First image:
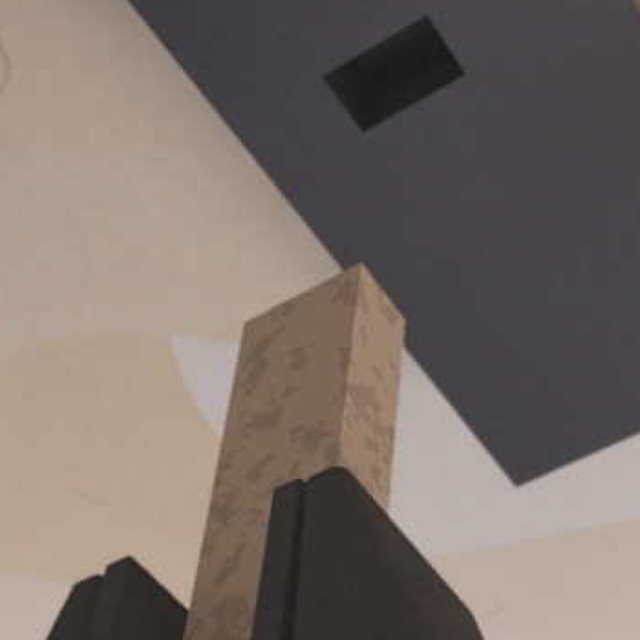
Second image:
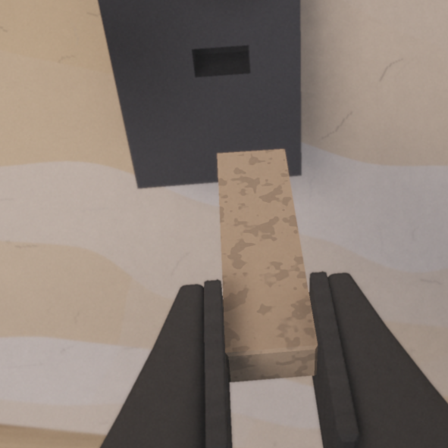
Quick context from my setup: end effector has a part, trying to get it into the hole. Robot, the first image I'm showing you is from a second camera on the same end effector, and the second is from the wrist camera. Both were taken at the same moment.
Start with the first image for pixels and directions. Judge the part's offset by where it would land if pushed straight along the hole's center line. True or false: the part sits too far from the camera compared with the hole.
True
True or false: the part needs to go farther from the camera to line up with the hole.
False
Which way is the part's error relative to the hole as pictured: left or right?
Left
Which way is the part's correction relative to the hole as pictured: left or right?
Right
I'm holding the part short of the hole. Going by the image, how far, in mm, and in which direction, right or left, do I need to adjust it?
2.8 mm, right
